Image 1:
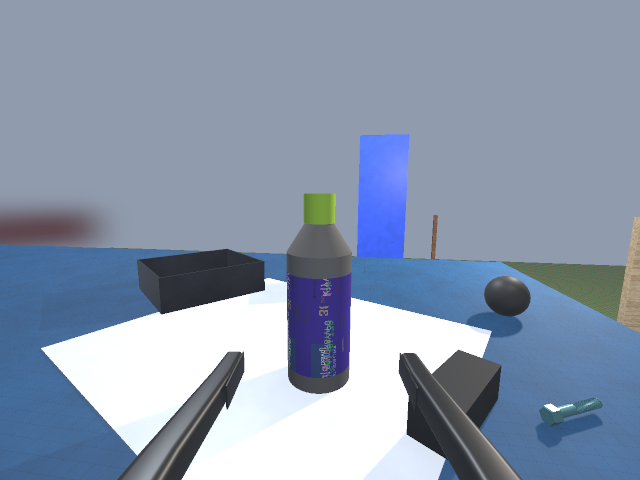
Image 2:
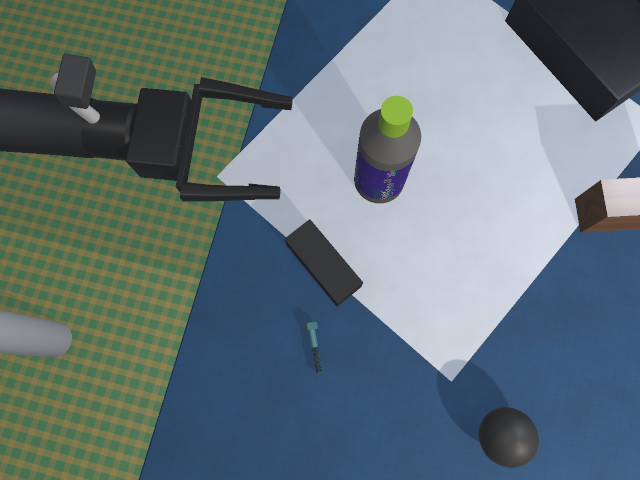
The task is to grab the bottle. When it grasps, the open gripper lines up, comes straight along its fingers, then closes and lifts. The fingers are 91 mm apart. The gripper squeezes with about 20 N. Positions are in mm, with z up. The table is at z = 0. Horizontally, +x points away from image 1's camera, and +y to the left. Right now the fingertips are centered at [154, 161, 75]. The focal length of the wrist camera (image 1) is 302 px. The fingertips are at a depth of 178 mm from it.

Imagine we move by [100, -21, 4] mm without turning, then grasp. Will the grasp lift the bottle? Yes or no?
No
